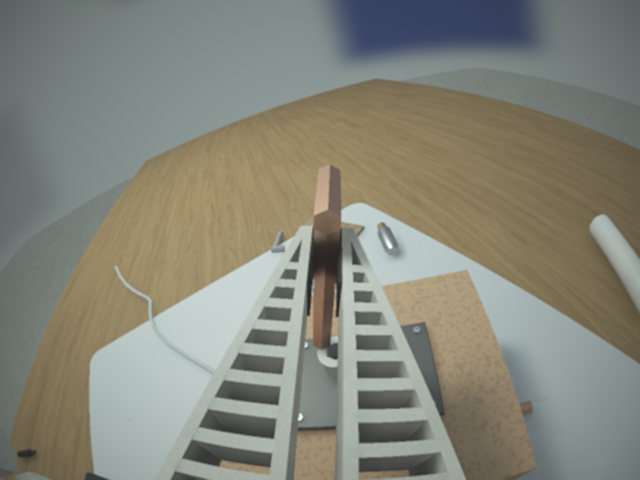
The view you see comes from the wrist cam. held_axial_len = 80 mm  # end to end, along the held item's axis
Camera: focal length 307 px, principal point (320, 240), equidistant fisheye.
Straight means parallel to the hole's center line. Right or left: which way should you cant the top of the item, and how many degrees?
Left, 14 degrees

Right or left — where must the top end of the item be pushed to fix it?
It must be pushed to the left.

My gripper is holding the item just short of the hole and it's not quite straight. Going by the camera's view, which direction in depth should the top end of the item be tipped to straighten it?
Away from the camera

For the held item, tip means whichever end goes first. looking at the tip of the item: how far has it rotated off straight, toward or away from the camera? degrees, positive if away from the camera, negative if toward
+8°

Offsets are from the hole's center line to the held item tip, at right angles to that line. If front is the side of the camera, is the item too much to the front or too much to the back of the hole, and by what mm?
Too much to the back, 7.2 mm.

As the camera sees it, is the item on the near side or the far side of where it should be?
the far side

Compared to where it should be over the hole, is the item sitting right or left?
left

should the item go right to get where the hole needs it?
yes
